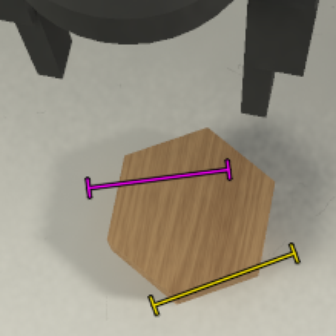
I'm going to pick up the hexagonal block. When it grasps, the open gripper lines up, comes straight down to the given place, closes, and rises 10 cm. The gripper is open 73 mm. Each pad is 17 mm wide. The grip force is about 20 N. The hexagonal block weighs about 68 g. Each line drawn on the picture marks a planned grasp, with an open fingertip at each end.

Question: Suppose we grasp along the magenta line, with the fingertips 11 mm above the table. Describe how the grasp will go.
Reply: A finger hits the hexagonal block on the way in.
